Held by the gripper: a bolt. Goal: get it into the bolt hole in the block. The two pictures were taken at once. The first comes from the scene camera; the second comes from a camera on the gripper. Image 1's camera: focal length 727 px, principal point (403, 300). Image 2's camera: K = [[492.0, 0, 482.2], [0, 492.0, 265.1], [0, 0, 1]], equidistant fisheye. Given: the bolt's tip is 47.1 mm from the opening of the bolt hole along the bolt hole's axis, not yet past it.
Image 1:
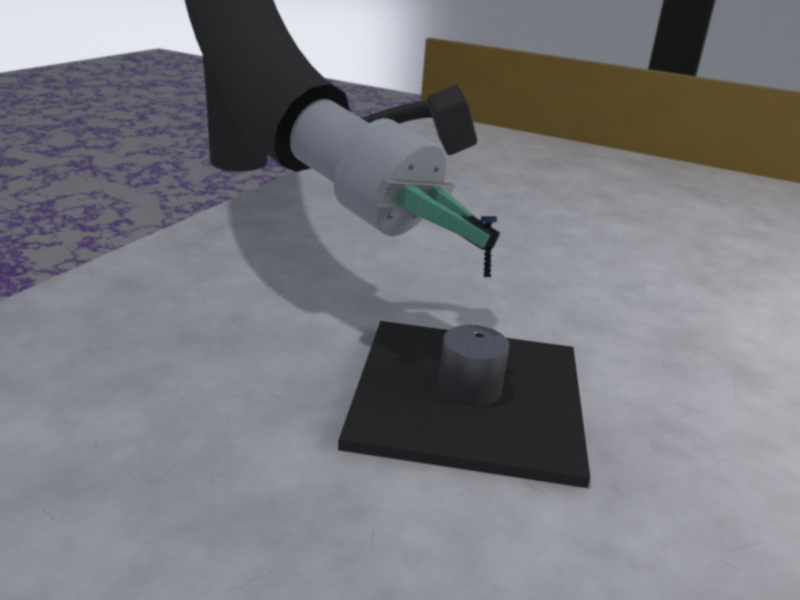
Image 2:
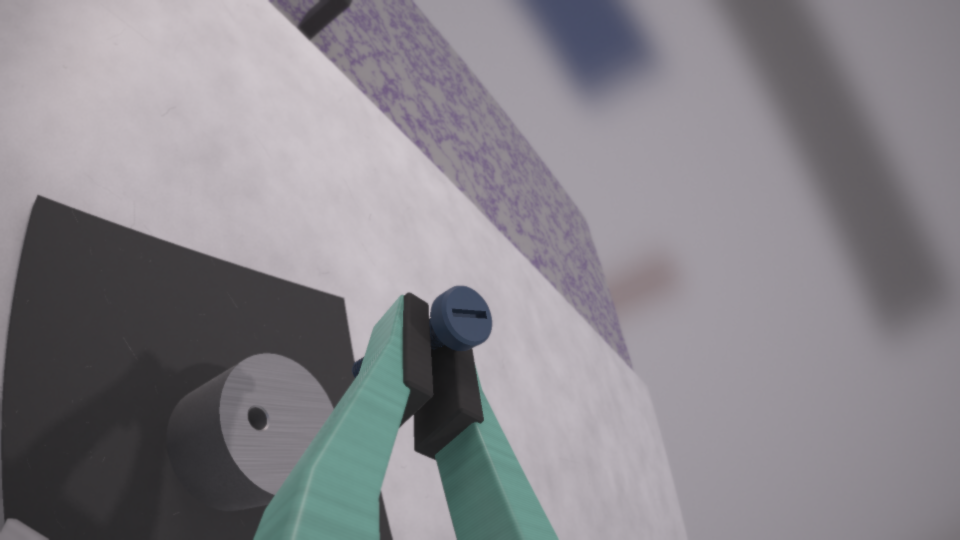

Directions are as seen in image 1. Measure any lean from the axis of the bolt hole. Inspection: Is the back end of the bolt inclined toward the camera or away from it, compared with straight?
The back end is inclined 19° away from the camera.

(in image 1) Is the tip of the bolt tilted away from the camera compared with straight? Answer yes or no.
no

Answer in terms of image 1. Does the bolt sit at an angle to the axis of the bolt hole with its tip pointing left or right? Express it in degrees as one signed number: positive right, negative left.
6

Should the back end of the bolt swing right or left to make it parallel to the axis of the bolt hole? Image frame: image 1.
Right
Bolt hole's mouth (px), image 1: (479, 334)
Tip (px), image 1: (487, 277)
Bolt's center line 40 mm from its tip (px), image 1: (488, 220)
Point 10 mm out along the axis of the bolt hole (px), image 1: (480, 322)
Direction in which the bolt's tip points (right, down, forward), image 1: [-0.01, 0.99, 0.13]
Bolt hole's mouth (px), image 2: (258, 418)
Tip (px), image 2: (362, 371)
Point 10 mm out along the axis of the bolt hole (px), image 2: (276, 410)
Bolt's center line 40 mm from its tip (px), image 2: (459, 319)
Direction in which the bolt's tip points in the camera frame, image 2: [-0.63, 0.40, 0.67]
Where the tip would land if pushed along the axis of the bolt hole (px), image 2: (257, 418)
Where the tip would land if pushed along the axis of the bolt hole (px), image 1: (479, 334)
